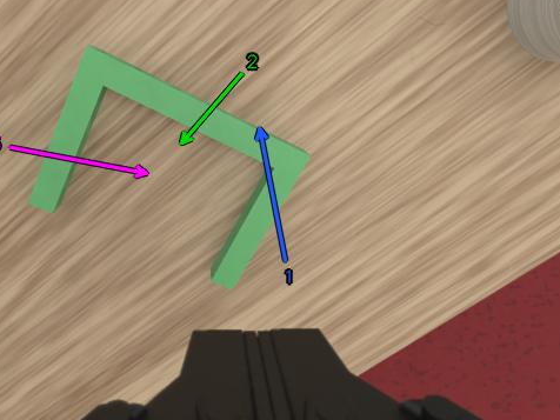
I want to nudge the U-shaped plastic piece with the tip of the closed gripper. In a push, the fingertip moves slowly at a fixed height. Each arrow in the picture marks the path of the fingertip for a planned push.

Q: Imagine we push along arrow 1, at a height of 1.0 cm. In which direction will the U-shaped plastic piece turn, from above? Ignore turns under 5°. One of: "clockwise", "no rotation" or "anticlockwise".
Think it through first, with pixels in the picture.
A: The push goes from (285, 260) to (259, 129).
In the picture, it goes mostly up.
The center of mass is at (178, 155).
The push's line passes right of the center of mass.
Pushing up, right of the center of mass, turns it counterclockwise.
Answer: anticlockwise
